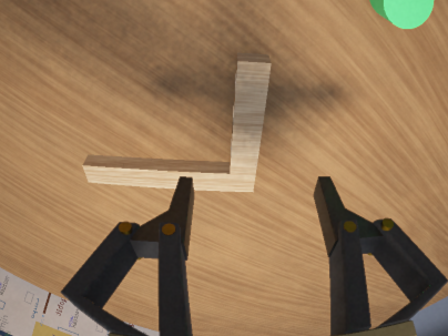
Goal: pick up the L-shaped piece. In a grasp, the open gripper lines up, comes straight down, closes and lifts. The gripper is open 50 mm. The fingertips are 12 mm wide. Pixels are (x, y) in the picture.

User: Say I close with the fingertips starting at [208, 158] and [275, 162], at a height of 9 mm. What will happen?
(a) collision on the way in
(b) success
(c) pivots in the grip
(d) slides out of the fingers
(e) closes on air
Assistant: b
